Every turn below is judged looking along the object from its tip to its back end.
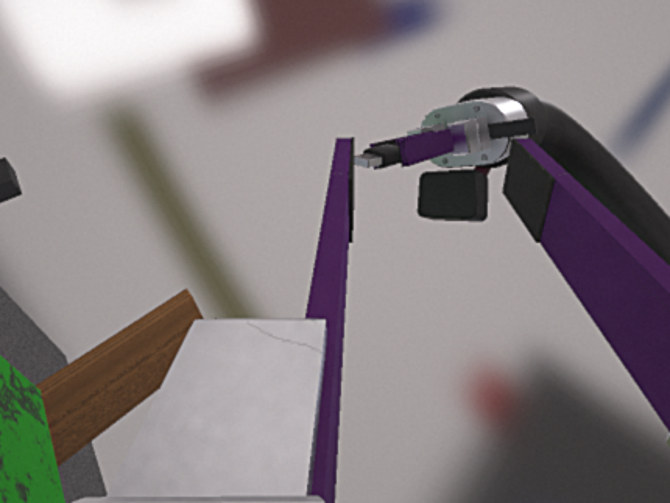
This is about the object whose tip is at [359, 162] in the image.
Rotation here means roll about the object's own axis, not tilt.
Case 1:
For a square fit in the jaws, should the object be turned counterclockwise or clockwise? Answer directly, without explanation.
Counterclockwise

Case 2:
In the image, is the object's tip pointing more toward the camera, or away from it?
Toward
